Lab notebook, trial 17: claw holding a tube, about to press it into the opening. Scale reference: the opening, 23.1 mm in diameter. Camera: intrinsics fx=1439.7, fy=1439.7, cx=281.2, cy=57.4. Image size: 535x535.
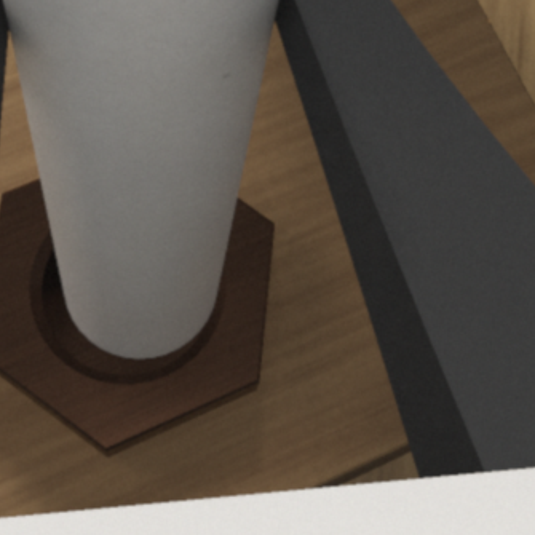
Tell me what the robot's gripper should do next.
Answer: Move the tube 2 mm to the left and 4 mm toward the top of the picture. Then guide it straight in.
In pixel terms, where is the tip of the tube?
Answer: (141, 281)
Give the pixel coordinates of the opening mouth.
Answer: (128, 285)
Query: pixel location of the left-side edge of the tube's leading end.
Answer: (64, 280)
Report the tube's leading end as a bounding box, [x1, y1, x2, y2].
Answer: [64, 208, 217, 358]
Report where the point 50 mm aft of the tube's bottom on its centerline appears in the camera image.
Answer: (141, 146)
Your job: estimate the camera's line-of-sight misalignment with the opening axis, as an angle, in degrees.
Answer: 13°
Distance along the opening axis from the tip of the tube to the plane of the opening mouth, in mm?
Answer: Unclear when looking along the axis: about 3 to 23 mm. A side view would settle it.
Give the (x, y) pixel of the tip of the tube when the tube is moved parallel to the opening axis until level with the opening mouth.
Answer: (143, 313)
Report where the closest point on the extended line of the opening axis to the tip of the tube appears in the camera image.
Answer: (124, 251)
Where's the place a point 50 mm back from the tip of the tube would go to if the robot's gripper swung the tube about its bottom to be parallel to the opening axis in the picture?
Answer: (133, 152)
